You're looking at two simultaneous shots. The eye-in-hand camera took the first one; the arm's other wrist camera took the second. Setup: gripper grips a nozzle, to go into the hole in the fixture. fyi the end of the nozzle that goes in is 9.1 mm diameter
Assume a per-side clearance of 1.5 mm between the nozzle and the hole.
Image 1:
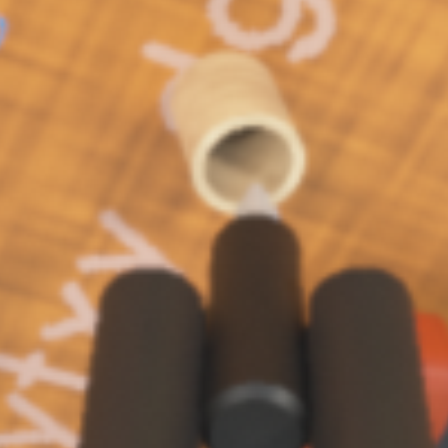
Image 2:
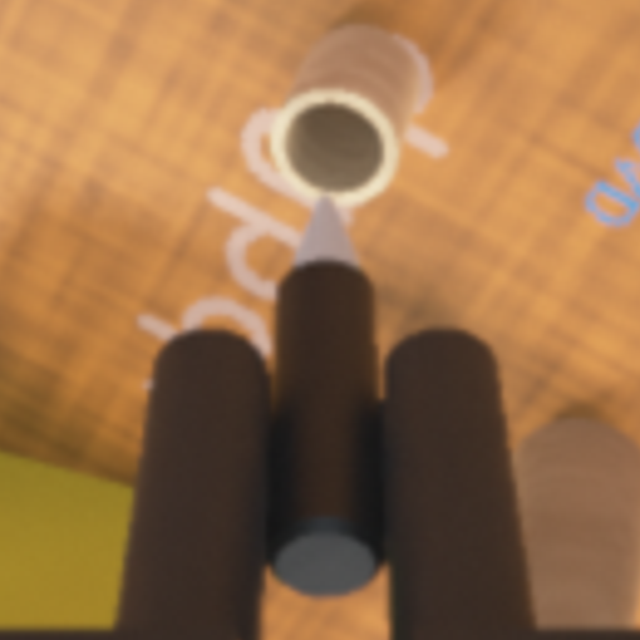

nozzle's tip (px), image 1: (255, 189)
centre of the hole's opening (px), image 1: (248, 165)
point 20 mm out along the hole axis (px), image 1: (280, 248)
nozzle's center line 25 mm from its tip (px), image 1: (255, 286)
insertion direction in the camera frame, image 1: [-0.20, -0.54, 0.82]
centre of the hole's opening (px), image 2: (333, 148)
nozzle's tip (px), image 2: (325, 200)
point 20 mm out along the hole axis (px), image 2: (298, 235)
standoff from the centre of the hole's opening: 8.9 mm
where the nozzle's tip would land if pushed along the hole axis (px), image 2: (340, 162)
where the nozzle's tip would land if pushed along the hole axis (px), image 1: (242, 154)
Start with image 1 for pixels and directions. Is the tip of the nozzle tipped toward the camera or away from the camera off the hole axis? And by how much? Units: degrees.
away, 10°
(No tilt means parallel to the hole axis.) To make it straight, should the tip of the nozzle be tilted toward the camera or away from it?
The tip should be tilted 10° toward the camera.
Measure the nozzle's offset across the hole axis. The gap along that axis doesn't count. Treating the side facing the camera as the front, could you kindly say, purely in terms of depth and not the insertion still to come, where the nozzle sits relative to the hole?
In front of it
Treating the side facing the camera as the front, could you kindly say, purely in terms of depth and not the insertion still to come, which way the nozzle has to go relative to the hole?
Toward the back
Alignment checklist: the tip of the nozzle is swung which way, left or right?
right
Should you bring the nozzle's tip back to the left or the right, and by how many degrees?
The left, 9°
